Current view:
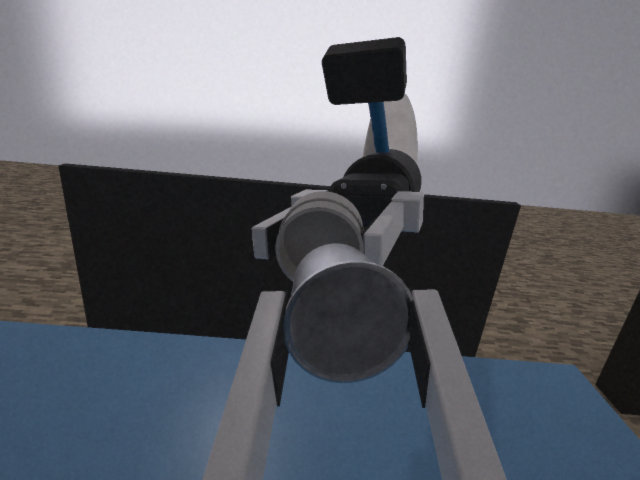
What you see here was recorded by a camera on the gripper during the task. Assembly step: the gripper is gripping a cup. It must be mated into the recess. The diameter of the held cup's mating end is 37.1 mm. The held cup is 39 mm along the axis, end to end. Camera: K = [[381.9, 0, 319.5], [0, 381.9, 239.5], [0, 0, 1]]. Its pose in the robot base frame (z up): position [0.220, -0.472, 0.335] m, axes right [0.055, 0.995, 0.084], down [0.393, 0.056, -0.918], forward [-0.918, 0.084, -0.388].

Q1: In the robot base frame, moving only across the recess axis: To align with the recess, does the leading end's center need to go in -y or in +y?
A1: -y
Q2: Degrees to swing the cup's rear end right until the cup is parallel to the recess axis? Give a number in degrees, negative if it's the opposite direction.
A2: -11
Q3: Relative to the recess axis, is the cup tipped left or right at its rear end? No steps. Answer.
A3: right
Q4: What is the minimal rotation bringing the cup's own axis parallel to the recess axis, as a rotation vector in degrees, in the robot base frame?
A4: [1, 1, -10]
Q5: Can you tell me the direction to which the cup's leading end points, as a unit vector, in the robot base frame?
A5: [-0.99, -0.06, -0.11]
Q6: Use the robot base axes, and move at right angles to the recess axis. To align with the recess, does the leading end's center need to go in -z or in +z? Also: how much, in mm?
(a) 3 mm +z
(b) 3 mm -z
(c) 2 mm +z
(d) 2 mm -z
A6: a
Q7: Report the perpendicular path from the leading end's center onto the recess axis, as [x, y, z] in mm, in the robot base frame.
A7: [-1.5, -9.0, 3.4]
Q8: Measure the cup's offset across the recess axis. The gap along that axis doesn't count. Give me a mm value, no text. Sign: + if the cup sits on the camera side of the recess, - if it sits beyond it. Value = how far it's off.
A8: -3
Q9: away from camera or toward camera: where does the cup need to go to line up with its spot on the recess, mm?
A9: toward camera, 3 mm
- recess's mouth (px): [319, 250]
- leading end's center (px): [334, 281]
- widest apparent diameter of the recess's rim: 81 px
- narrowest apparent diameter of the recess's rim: 76 px
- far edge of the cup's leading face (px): [329, 318]
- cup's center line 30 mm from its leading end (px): [346, 313]
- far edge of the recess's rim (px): [314, 287]
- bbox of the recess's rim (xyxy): [279, 211, 359, 287]
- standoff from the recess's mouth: 32 mm
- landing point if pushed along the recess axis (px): [335, 258]
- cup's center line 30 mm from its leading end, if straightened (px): [331, 313]
